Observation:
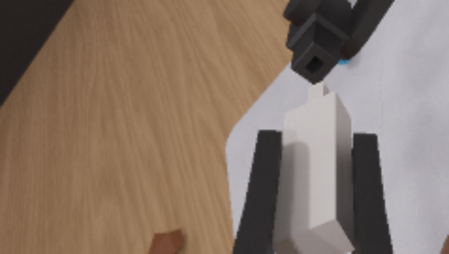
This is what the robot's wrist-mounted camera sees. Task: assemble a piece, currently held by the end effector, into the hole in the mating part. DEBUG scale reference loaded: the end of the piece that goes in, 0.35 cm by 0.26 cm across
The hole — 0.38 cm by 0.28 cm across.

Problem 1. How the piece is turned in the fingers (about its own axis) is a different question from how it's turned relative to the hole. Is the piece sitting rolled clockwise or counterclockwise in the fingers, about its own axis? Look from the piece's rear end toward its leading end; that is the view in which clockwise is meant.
Counterclockwise

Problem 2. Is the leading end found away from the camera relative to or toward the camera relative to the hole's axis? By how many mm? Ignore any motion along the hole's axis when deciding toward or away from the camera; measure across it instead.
0.6 mm away

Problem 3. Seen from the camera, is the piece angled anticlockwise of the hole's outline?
No

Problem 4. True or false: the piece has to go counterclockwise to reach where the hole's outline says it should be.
True.

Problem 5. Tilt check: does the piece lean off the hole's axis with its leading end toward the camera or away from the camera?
Toward
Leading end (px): (318, 88)
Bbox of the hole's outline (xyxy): [304, 55, 325, 75]
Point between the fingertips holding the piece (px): (317, 151)
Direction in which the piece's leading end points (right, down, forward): [-0.02, -0.39, 0.92]
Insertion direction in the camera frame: [0.01, -0.36, 0.93]
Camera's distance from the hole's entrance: 17.2 cm
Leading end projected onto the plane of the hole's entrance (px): (320, 68)
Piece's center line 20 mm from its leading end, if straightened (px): (313, 139)
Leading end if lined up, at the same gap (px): (312, 85)
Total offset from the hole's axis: 1.5 mm
